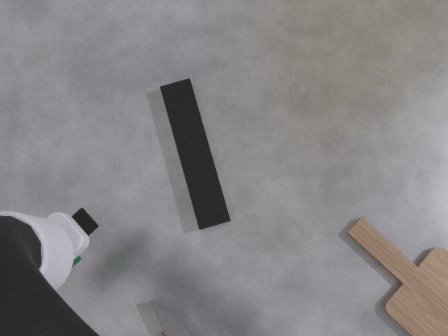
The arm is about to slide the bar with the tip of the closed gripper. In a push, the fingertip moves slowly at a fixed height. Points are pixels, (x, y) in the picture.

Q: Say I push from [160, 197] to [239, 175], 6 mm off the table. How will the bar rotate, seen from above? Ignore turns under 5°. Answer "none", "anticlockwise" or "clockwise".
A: anticlockwise
